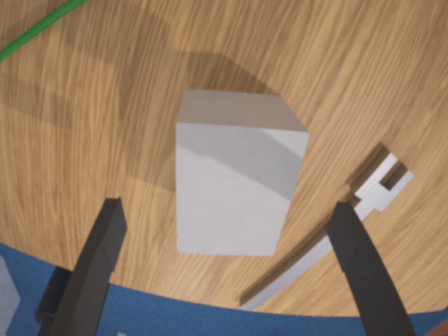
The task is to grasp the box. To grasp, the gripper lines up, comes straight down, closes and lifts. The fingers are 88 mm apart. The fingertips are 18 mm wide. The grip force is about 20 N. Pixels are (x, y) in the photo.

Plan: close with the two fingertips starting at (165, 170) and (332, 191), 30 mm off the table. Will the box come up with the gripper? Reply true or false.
true
